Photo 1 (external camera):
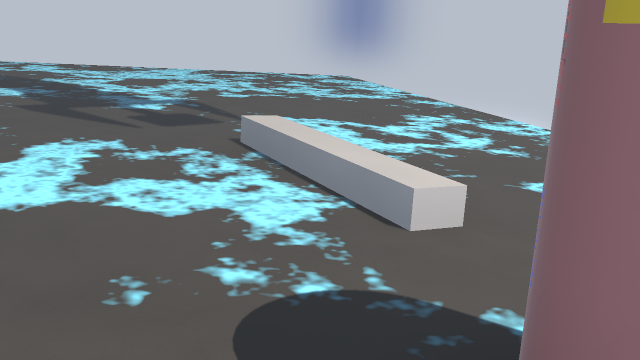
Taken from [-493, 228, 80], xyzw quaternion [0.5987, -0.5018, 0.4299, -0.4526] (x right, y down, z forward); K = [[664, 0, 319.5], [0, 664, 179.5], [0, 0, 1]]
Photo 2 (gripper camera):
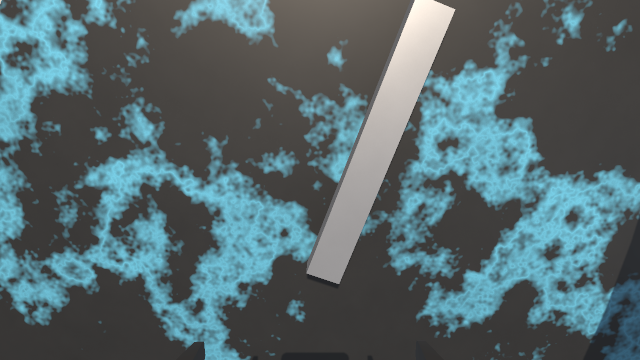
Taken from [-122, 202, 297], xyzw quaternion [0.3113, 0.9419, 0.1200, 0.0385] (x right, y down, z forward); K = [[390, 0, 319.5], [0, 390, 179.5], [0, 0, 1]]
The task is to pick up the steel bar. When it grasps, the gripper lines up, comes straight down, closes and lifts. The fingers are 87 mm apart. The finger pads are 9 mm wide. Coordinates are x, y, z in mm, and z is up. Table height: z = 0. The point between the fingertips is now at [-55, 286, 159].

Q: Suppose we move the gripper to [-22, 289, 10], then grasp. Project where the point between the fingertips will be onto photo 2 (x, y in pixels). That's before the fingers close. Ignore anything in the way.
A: [284, 247]

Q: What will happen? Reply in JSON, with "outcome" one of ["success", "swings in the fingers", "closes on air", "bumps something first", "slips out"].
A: {"outcome": "bumps something first"}

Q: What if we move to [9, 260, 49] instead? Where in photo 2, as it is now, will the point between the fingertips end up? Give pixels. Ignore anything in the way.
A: [218, 264]

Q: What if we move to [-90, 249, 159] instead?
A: [326, 234]

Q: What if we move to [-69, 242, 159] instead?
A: [272, 250]
